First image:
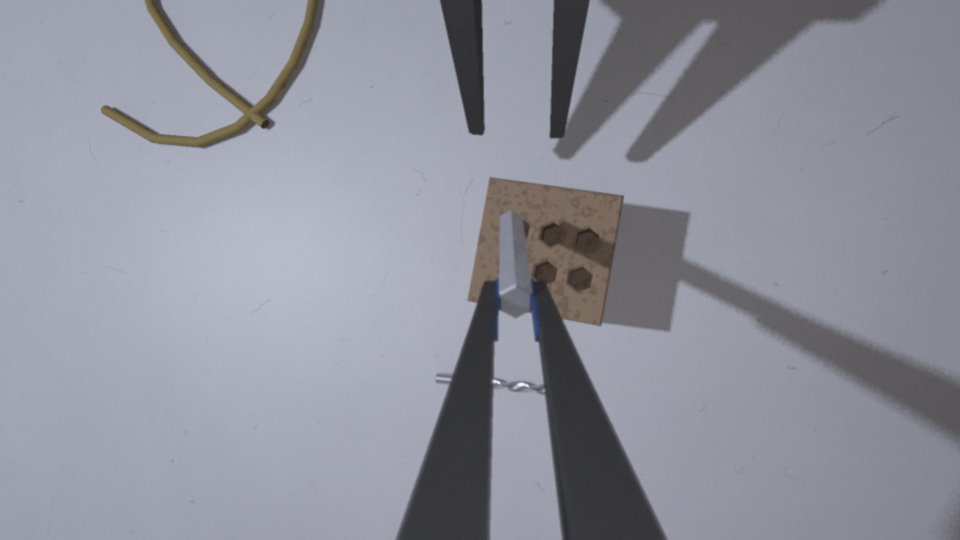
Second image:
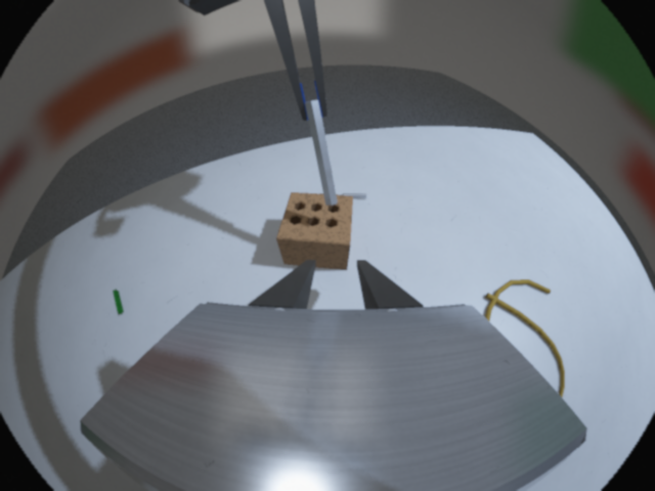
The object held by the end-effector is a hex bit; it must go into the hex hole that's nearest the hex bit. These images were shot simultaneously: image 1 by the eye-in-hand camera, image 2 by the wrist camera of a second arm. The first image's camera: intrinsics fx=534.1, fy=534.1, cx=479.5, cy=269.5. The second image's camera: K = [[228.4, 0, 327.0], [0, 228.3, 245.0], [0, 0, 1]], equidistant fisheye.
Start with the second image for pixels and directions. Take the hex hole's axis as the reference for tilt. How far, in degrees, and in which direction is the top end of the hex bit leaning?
11° to the left
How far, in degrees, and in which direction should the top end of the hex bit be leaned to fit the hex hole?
11° to the right
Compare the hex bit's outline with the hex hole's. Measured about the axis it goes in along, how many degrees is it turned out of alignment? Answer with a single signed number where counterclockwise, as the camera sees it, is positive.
+8 degrees
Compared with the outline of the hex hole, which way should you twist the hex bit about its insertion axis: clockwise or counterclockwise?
Twist it clockwise.
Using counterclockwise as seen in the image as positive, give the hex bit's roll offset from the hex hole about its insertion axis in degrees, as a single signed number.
8
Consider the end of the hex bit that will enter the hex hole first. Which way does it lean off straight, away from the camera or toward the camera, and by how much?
Toward the camera, 24°
